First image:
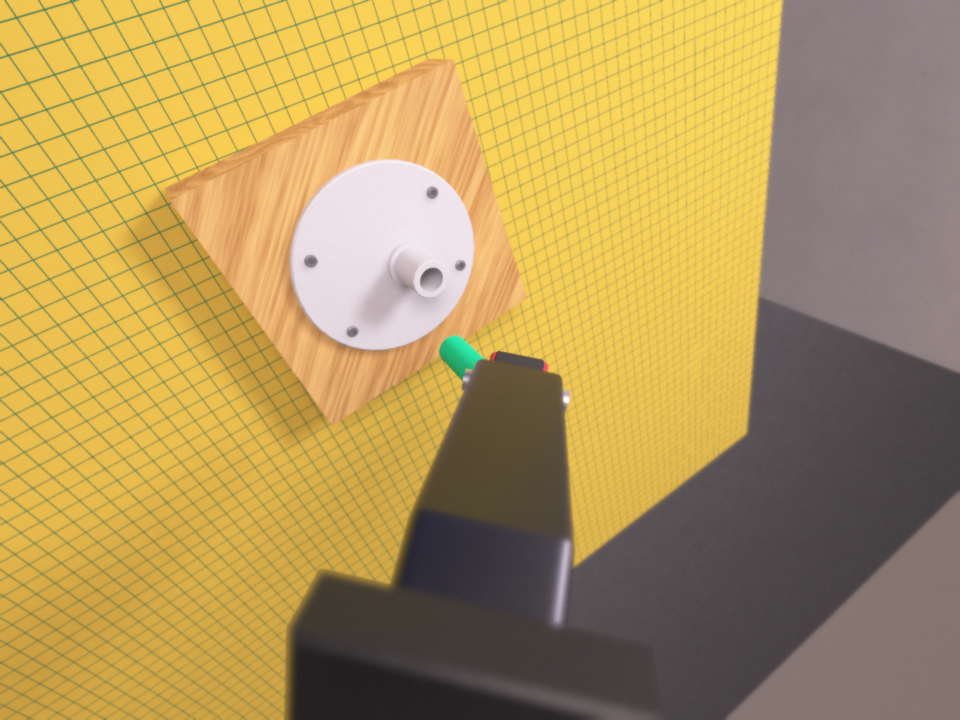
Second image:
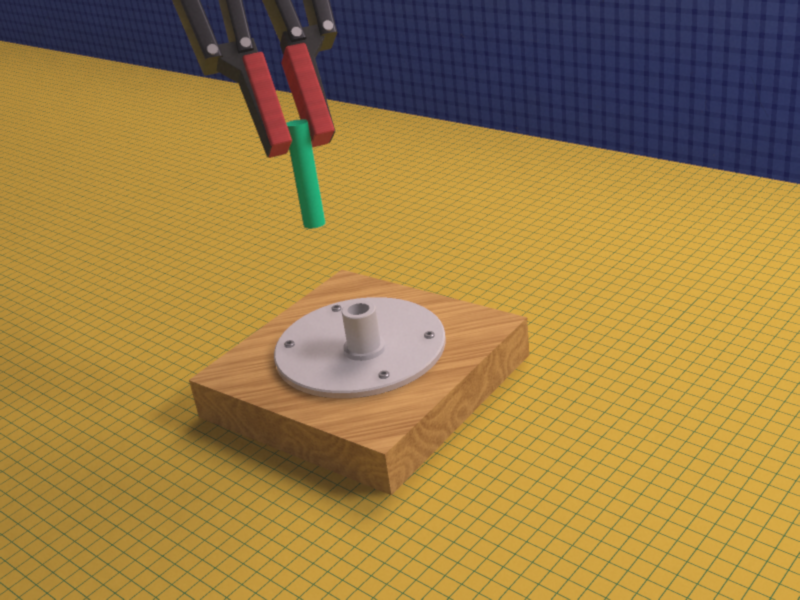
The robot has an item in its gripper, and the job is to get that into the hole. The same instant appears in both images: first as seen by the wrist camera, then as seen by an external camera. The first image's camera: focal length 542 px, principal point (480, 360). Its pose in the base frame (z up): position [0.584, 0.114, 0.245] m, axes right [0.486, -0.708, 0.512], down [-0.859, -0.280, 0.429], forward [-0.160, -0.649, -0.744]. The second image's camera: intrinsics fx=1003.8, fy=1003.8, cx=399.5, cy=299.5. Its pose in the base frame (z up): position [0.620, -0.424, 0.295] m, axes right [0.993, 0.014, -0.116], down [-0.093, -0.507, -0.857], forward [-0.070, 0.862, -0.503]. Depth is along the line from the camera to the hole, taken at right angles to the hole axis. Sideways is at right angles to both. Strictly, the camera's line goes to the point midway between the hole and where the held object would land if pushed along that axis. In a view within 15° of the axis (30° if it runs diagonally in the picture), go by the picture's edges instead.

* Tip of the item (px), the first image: (452, 349)
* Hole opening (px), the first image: (431, 279)
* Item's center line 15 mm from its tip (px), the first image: (470, 367)
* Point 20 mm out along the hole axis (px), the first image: (454, 296)
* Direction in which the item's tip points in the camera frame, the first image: [-0.44, -0.42, 0.79]
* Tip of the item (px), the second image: (314, 224)
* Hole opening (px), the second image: (358, 309)
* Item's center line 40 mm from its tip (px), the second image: (299, 141)
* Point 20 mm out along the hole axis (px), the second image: (352, 272)
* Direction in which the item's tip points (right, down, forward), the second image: [0.13, 0.90, 0.42]
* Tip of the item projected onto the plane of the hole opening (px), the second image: (328, 304)
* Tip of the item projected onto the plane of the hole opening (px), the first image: (402, 305)
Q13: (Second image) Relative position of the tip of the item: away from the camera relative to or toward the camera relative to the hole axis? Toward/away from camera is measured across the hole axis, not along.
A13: Away
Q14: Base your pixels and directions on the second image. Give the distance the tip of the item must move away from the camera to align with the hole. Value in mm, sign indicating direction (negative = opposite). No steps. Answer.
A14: -8.7
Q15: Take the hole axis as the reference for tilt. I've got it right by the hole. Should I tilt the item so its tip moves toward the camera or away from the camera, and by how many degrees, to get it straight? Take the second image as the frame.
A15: Tip away from the camera, 5°
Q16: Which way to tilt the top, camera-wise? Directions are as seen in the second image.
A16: Toward the camera.
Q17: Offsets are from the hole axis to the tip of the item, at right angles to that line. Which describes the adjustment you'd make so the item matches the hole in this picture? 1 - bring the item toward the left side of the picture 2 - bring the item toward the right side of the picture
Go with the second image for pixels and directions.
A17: 2
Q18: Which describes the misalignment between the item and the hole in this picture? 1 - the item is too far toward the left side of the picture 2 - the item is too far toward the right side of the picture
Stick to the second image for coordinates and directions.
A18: 1
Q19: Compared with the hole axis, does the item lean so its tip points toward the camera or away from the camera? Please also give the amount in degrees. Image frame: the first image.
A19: Away, 5°
